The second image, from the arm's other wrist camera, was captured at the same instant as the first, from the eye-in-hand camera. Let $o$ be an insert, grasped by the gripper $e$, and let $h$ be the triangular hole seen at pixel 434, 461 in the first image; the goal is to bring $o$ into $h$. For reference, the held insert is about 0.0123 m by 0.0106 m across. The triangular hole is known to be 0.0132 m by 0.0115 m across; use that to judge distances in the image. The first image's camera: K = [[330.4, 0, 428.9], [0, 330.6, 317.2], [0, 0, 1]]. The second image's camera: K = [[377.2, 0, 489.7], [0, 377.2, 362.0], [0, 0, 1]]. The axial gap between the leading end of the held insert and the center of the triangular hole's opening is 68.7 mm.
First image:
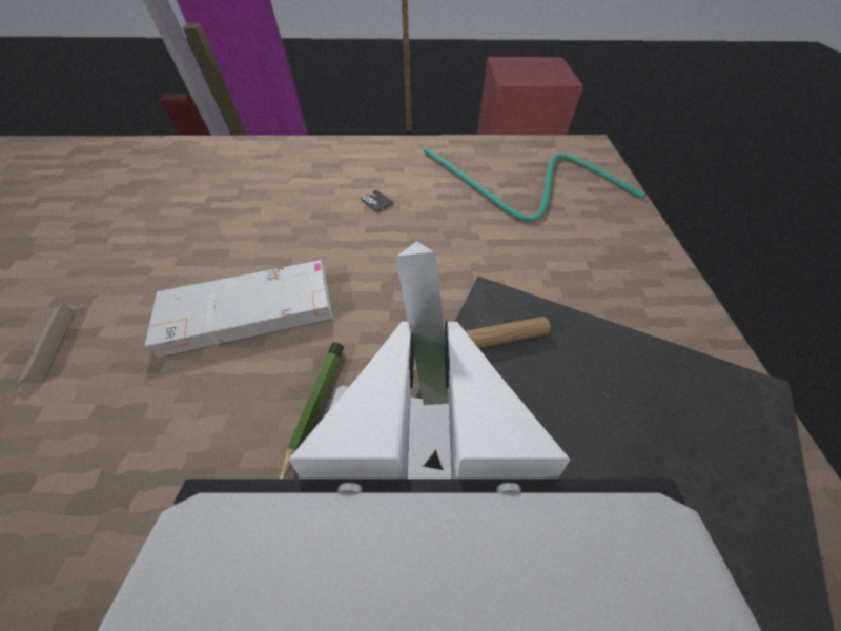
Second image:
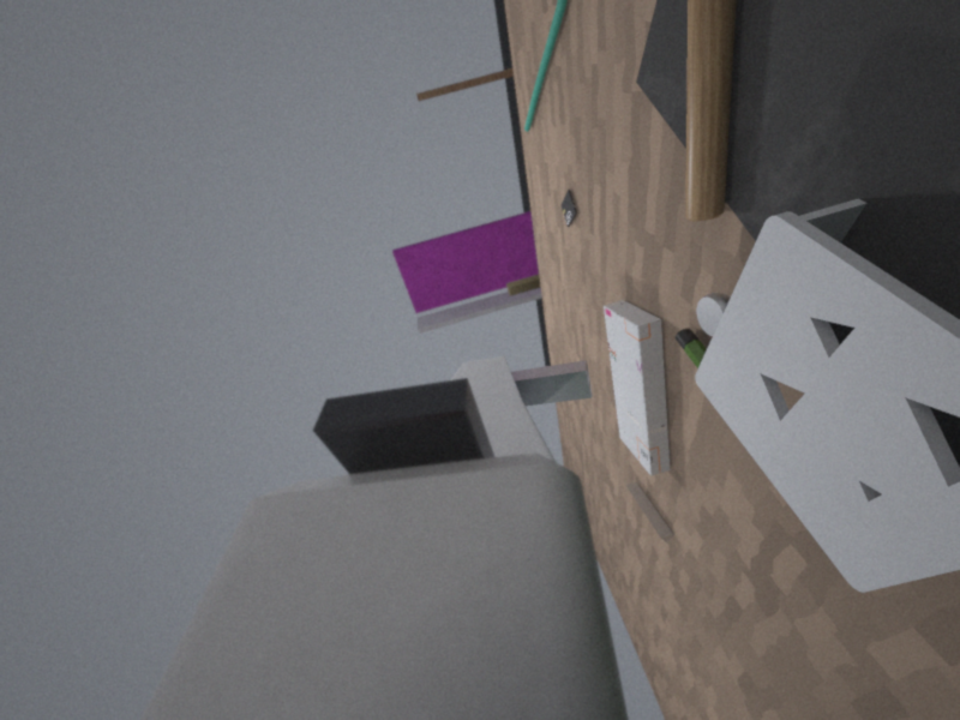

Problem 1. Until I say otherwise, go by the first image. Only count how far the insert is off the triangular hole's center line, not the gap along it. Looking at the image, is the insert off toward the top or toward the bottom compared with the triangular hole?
It's off toward the top of the image.
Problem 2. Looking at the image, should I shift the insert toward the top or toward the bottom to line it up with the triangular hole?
Shift it toward the bottom of the image.
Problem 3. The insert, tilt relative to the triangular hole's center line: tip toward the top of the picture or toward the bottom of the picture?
Down
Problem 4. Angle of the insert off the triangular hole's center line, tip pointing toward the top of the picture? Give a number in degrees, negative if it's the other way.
-19
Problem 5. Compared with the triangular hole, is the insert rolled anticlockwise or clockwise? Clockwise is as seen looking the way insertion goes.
Anticlockwise
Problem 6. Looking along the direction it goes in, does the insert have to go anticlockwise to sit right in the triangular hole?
No
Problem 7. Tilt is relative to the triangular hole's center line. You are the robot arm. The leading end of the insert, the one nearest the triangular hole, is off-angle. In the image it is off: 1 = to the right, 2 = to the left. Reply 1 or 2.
1
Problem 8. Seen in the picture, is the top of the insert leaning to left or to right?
left
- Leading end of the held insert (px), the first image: (437, 398)
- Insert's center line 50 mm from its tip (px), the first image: (423, 301)
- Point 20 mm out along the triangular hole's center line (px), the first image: (435, 453)
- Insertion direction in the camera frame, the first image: [-0.01, 0.58, 0.82]
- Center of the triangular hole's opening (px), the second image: (830, 334)
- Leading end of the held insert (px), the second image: (588, 376)
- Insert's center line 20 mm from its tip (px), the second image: (525, 385)
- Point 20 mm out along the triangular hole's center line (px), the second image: (766, 353)
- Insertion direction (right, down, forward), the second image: [0.96, -0.28, 0.04]
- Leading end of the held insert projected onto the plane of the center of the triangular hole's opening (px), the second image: (797, 313)
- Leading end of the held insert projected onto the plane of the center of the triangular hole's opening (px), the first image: (434, 441)
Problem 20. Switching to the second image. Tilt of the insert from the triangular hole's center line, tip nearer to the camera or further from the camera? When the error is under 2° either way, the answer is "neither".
Nearer
